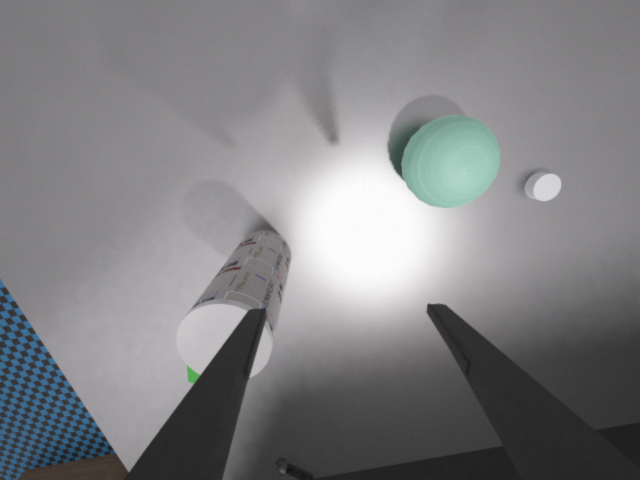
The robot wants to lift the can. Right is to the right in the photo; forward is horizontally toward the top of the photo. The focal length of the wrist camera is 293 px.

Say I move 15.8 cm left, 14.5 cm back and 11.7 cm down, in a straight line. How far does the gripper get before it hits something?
About 6.4 cm

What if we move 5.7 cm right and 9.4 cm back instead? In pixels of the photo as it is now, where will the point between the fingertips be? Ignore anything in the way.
[449, 464]

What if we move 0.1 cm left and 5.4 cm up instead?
[363, 431]

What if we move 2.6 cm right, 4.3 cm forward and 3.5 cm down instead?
[396, 193]

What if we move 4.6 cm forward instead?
[350, 201]

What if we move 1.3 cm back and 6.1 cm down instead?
[337, 274]

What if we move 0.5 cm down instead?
[345, 302]

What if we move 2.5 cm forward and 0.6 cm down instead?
[347, 248]

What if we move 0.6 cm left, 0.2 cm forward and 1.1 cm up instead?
[333, 321]
